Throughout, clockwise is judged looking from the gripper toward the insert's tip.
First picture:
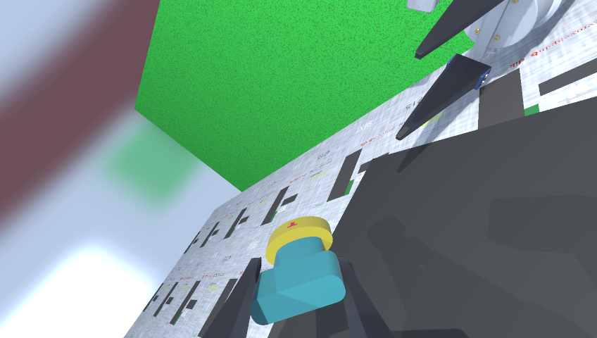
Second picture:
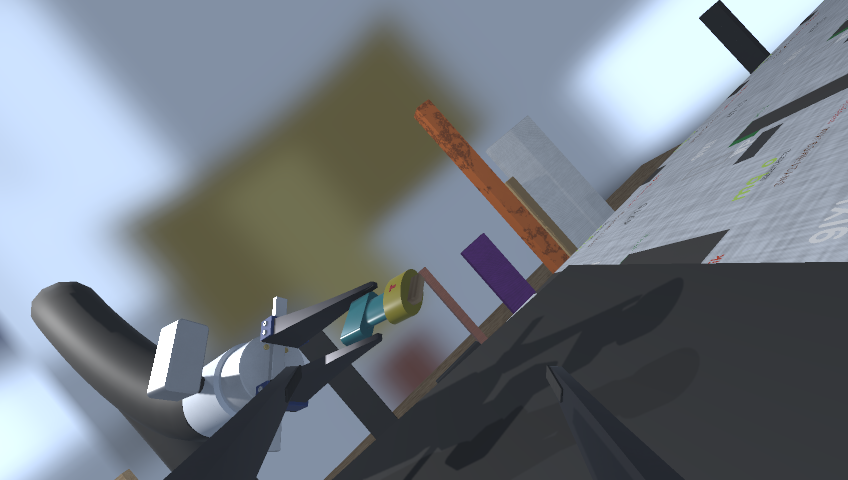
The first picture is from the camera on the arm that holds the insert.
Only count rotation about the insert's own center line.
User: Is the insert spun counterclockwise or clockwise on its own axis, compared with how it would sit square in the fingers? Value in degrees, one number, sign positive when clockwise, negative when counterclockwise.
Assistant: -21
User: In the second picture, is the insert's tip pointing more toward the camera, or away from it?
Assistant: toward
